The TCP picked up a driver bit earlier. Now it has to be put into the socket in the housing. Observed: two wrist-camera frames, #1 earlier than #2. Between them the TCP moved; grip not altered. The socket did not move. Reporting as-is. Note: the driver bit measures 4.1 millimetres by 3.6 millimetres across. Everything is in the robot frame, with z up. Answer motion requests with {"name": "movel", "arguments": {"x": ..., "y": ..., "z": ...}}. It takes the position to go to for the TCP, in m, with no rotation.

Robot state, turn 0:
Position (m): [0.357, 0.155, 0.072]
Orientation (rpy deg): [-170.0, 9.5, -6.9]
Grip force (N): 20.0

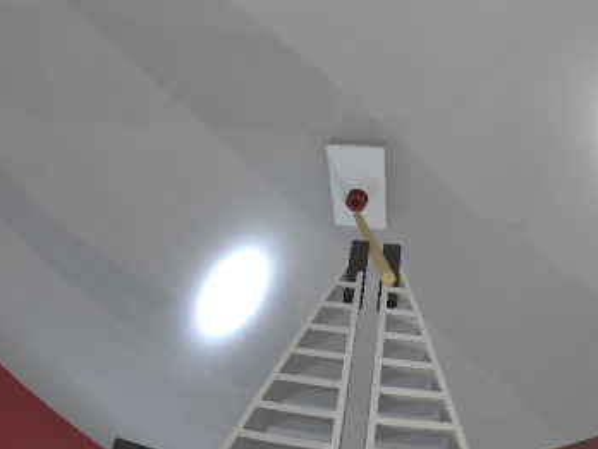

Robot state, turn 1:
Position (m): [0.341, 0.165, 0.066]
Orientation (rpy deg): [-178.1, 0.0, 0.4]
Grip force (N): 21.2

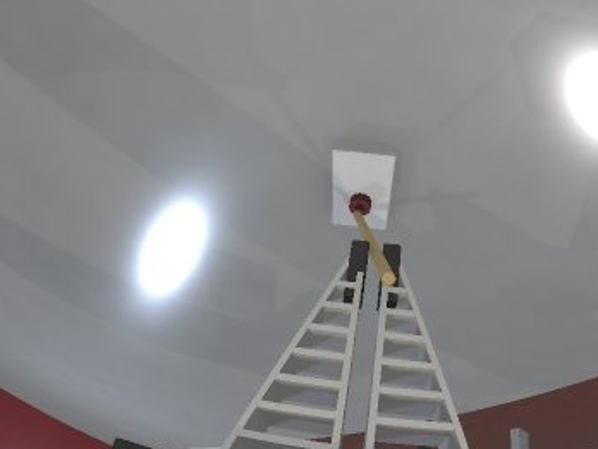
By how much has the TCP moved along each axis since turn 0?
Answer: [-0.016, 0.010, -0.006]

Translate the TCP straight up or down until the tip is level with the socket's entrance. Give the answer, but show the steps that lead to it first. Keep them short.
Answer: Now at [0.341, 0.165, 0.066]
Move by [0.000, 0.000, -0.006]
x: 0.341 + 0.000 = 0.341
y: 0.165 + 0.000 = 0.165
z: 0.066 - 0.006 = 0.060
Answer: {"name": "movel", "arguments": {"x": 0.341, "y": 0.165, "z": 0.060}}

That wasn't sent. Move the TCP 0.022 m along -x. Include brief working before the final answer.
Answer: Now at [0.341, 0.165, 0.066]
Move by [-0.022, 0.000, 0.000]
x: 0.341 - 0.022 = 0.319
y: 0.165 + 0.000 = 0.165
z: 0.066 + 0.000 = 0.066
Answer: {"name": "movel", "arguments": {"x": 0.319, "y": 0.165, "z": 0.066}}
